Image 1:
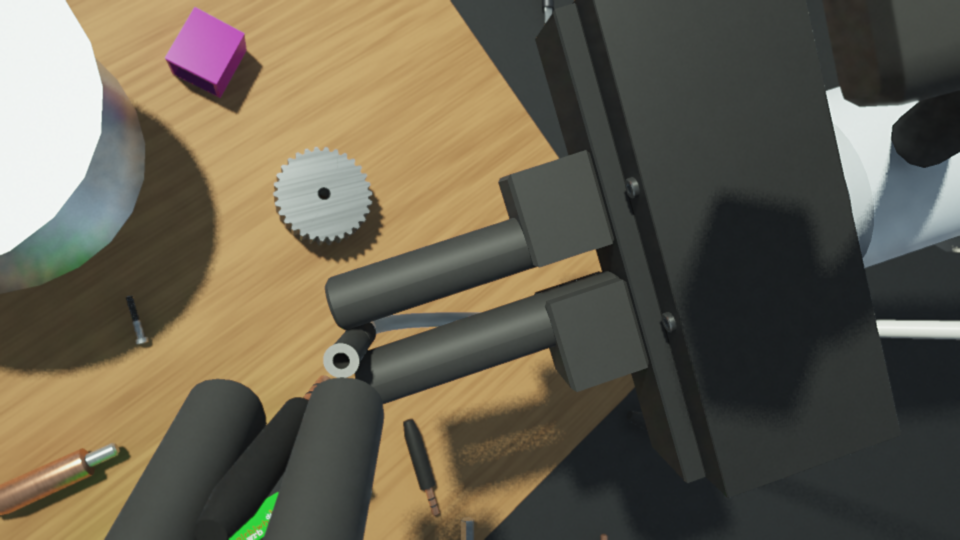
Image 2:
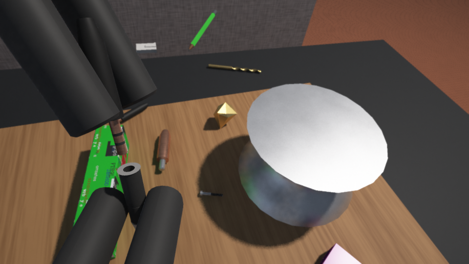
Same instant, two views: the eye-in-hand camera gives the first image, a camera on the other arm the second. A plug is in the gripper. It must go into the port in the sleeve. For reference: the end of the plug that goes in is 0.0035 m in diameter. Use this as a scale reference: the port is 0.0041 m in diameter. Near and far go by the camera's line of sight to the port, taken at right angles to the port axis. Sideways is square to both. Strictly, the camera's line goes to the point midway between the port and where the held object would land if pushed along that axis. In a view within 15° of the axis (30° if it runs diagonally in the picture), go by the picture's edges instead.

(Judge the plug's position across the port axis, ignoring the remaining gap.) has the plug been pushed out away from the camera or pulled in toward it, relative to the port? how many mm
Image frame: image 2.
pushed out away from the camera, 4 mm
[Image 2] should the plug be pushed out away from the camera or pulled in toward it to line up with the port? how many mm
pulled in toward the camera, 4 mm
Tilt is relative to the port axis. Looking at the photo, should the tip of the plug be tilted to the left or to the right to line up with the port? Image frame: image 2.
To the left.
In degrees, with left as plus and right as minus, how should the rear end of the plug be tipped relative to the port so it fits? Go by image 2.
-2°
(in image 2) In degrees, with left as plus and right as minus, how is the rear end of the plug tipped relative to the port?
+2°
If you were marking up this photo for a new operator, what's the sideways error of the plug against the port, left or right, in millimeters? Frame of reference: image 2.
Left, 1 mm
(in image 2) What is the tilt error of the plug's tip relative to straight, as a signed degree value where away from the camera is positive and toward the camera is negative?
-9°
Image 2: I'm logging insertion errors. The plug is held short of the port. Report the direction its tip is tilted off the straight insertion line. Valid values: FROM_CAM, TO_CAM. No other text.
TO_CAM
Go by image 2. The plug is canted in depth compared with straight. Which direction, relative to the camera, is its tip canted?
Toward the camera
